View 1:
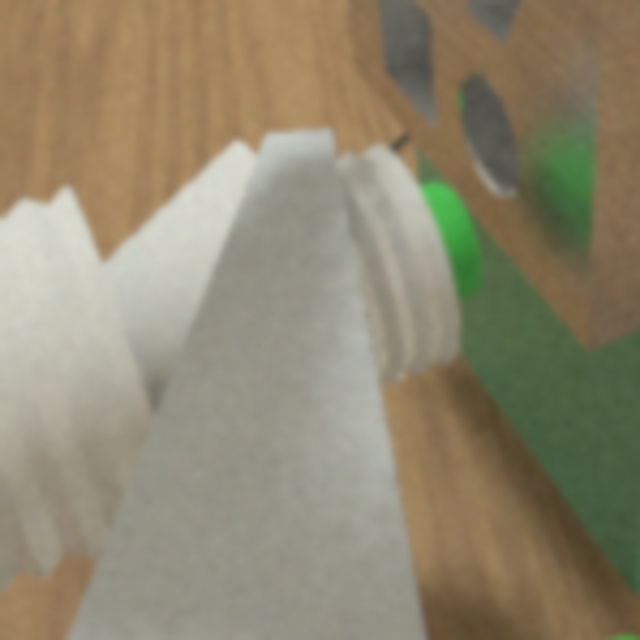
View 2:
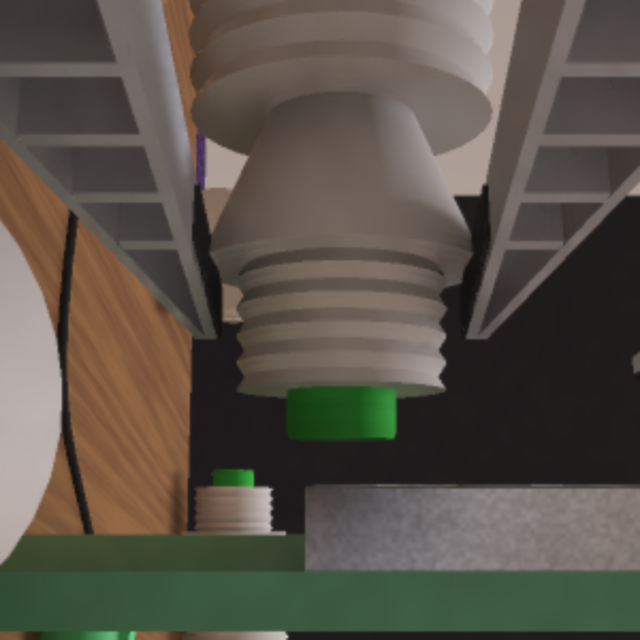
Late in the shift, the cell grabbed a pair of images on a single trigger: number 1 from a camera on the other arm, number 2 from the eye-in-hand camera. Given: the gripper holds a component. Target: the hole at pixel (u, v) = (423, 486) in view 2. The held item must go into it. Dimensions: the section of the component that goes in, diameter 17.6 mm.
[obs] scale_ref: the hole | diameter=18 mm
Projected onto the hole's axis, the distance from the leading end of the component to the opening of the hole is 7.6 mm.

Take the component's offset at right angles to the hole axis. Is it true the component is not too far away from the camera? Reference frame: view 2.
Yes
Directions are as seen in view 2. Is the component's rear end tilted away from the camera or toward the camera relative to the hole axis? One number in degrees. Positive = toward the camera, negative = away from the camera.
0
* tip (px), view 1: [455, 238]
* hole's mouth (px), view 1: [487, 135]
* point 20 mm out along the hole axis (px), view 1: [360, 175]
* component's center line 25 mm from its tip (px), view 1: [296, 293]
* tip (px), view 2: [341, 439]
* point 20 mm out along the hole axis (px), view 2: [424, 364]
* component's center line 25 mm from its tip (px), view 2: [341, 280]
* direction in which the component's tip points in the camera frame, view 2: [0.00, 0.99, 0.10]
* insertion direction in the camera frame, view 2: [0.00, 0.99, 0.10]
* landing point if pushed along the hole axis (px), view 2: [341, 486]
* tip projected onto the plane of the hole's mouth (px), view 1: [501, 222]
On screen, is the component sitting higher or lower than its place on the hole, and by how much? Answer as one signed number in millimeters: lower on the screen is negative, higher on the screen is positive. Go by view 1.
-12.9 mm
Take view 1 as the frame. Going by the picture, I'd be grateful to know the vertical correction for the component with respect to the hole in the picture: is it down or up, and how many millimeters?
Up, 12.9 mm
